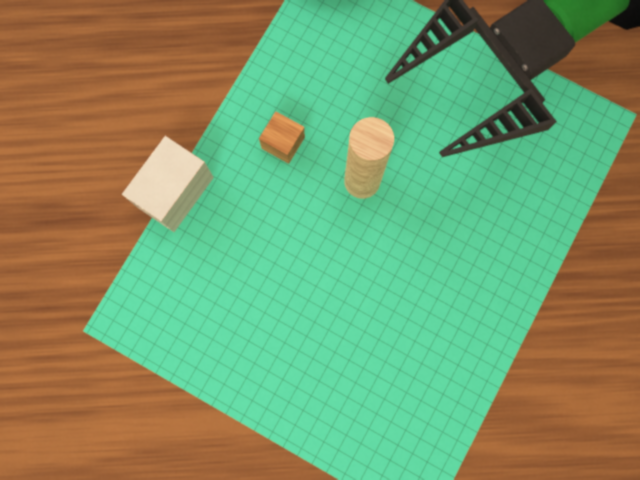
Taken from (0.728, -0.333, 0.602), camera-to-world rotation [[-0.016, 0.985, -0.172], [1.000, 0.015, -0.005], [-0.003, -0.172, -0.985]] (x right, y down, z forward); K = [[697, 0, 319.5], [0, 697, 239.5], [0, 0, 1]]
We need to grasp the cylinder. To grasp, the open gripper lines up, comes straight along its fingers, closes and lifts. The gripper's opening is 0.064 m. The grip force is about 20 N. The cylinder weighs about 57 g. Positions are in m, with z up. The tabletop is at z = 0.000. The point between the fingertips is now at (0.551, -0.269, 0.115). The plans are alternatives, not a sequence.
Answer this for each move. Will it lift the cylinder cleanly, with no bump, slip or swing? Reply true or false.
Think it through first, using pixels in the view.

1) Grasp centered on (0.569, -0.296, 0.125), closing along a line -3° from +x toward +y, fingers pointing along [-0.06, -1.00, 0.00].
Open fingertips: (374, 179) and (380, 94)
Their height above the table: 0.125 m
Way in: clear.
Between the pads: nothing. They close 0.003 m to the side of it.
Answer: false

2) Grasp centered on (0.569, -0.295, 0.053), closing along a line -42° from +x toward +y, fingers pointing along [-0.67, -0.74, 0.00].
Open fingertips: (344, 192) and (397, 137)
Their height above the table: 0.053 m
Way in: clear.
The fingers overlap it by 0.013 m from their tips.
Width at the pads: 0.030 m
Once gripped, the pads press on it about 15° from head-on.
Weight: about 57 g
Center of mass: (366, 162)
The pads can hold that.
Answer: true

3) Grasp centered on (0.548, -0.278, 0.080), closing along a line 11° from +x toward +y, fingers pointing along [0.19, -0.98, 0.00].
Open fingertips: (388, 91) and (404, 168)
Their height above the table: 0.080 m
Way in: clear.
Between the pads: nothing. They close 0.010 m short of it.
Answer: false
